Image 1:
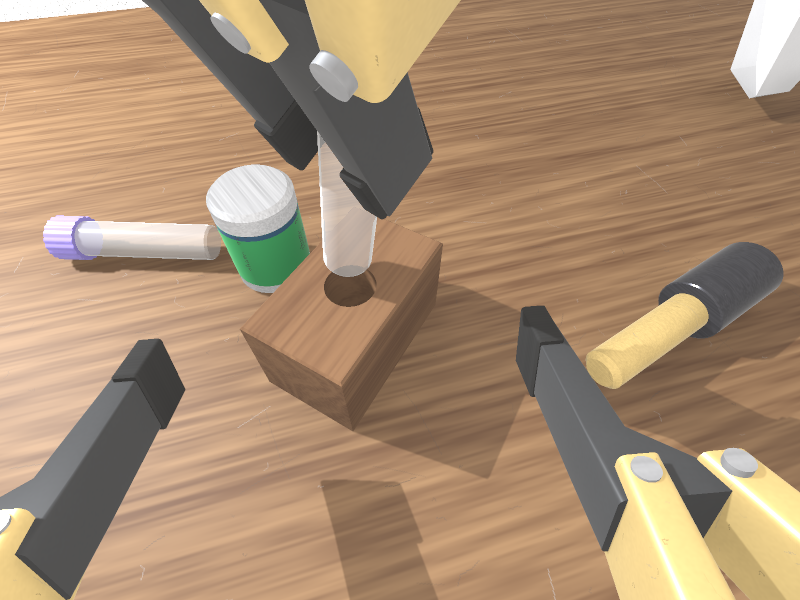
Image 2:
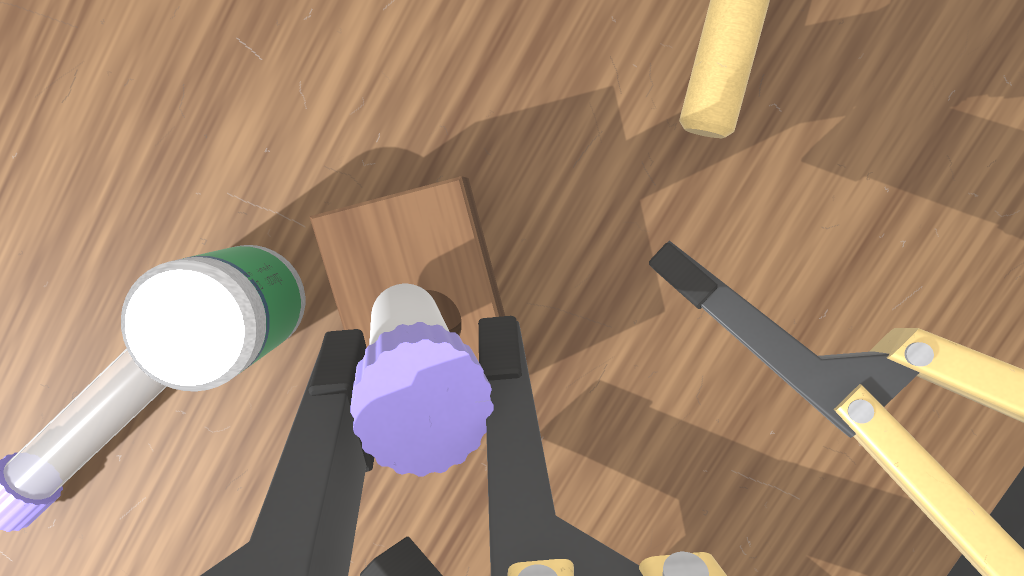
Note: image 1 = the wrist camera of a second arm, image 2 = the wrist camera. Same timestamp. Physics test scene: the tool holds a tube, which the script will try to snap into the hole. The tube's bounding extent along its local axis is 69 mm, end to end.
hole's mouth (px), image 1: (350, 285)
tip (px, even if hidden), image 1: (347, 257)
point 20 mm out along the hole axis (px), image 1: (344, 242)
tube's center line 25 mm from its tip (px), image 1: (349, 205)
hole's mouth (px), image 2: (426, 324)
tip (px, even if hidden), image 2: (404, 315)
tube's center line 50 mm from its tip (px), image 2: (416, 372)
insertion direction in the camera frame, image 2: [-0.02, -0.15, 0.99]
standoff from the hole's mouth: 7.1 mm
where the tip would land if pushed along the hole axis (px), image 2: (408, 310)
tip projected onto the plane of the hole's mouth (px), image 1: (349, 272)

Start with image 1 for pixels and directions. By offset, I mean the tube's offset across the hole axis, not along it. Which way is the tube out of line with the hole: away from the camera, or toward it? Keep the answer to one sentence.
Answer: It is out of line away from the camera.

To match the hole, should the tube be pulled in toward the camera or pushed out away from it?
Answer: Pulled in

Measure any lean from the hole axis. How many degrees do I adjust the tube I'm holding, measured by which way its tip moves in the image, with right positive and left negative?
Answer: 6°

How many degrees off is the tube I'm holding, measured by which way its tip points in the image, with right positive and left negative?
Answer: -6°

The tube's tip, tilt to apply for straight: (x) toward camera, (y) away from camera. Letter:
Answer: x

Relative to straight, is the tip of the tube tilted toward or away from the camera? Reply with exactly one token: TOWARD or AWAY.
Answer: AWAY
